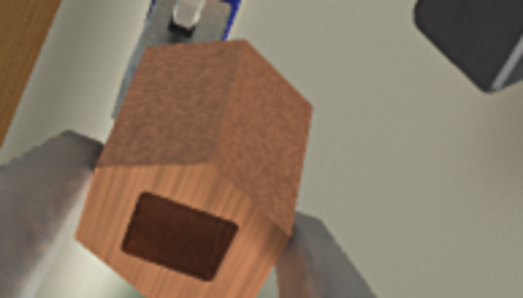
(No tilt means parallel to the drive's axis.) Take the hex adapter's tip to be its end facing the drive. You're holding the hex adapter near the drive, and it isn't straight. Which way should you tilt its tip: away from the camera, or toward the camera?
toward
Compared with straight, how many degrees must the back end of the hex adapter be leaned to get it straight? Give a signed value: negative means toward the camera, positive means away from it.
+2°
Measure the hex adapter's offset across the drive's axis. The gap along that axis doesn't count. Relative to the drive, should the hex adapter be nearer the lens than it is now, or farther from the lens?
Farther
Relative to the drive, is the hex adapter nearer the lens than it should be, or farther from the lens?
Nearer
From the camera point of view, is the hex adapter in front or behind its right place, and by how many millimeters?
In front, 7.4 mm
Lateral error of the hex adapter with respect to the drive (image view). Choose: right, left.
Right
